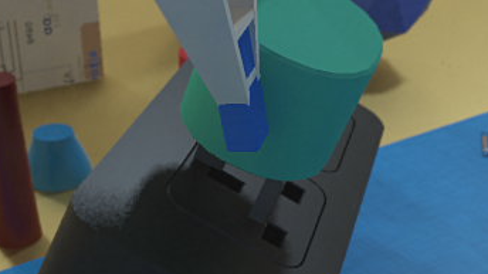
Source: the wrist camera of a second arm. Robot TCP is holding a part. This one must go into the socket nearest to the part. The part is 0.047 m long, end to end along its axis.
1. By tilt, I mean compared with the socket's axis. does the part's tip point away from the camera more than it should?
yes

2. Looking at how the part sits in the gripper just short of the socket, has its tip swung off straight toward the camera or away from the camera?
Its tip has swung 5° away from the camera.

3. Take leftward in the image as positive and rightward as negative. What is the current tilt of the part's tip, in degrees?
-5°

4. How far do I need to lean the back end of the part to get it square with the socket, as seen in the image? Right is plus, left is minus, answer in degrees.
5°

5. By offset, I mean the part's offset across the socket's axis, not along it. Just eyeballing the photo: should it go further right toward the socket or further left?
It should go further right.

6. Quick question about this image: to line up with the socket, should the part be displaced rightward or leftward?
It should be displaced rightward.

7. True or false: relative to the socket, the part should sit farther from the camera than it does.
False

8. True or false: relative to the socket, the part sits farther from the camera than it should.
True

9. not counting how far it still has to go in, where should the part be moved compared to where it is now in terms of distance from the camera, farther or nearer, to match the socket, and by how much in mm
nearer, 2.1 mm
